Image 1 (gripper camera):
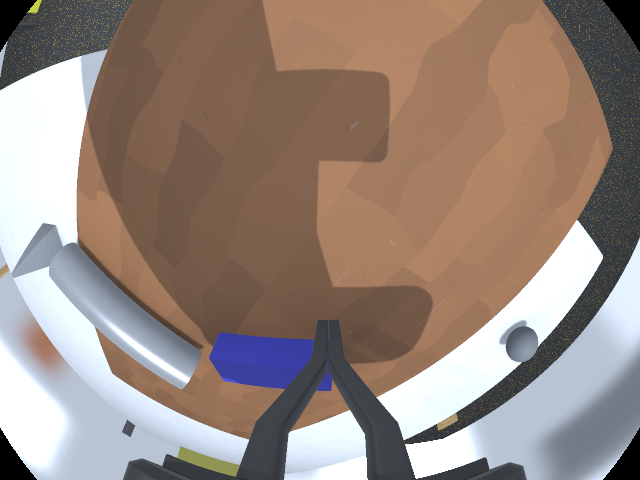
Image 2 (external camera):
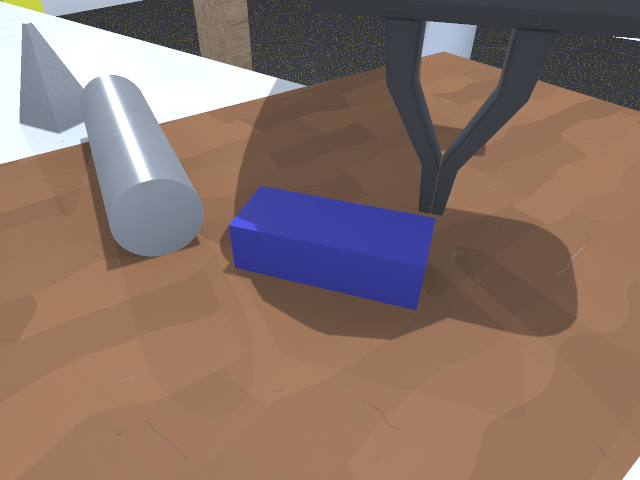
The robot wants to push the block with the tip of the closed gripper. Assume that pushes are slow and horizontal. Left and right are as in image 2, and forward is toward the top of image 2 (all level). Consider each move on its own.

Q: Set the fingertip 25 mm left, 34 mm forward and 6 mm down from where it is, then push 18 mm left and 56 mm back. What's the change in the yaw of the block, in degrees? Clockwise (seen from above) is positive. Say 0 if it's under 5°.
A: 0

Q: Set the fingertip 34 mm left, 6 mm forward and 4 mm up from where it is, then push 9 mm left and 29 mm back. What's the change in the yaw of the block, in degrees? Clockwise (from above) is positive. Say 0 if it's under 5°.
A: 0

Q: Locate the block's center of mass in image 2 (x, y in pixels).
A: (332, 243)

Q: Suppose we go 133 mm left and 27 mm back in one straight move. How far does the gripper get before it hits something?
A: About 36 mm

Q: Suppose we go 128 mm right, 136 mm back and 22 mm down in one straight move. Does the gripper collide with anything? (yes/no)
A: yes
